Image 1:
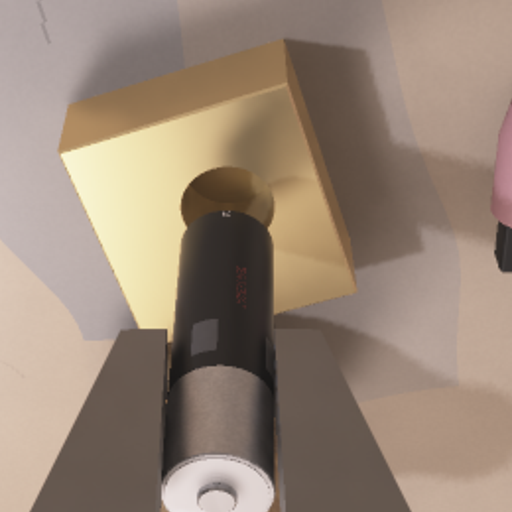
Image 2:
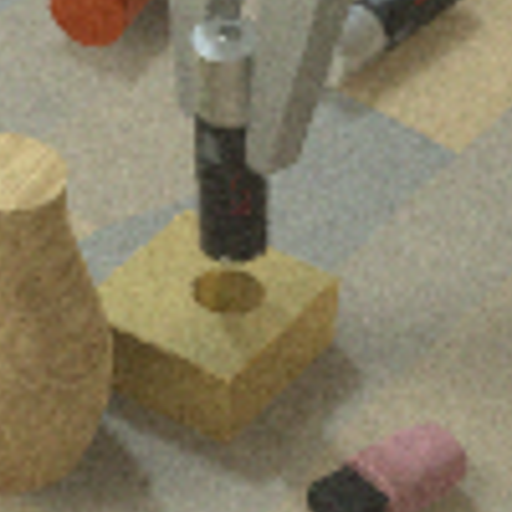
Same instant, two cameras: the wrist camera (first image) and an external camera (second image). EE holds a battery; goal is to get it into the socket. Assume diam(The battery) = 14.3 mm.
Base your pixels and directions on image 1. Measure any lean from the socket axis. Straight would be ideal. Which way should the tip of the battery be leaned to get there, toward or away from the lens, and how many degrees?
Away from the lens, 5°

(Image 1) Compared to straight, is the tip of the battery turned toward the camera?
Yes

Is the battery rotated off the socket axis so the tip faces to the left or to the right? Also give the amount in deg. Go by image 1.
Right, 1°

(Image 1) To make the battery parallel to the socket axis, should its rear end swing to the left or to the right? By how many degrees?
Right, 1°

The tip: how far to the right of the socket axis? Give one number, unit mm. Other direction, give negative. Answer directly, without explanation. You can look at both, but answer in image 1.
-0.1
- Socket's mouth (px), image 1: (227, 207)
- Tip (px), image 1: (227, 246)
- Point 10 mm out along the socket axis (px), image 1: (227, 241)
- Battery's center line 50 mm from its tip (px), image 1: (217, 494)
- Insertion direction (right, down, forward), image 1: [0.01, -0.56, 0.83]
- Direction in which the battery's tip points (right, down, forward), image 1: [0.03, -0.63, 0.77]
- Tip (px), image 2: (234, 242)
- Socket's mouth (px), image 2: (228, 291)
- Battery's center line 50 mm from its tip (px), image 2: (228, 36)
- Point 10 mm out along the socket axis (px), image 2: (231, 252)
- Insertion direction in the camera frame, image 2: [-0.09, 0.74, 0.66]
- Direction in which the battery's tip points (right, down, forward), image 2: [-0.01, 0.72, 0.69]
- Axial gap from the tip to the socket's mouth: 12.3 mm
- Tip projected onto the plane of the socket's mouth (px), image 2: (230, 290)
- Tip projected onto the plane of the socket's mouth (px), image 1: (227, 205)

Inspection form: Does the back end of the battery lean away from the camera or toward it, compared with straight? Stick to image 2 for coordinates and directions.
The back end leans 2° toward the camera.

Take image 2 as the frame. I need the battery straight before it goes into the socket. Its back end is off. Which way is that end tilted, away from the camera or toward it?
Toward the camera.
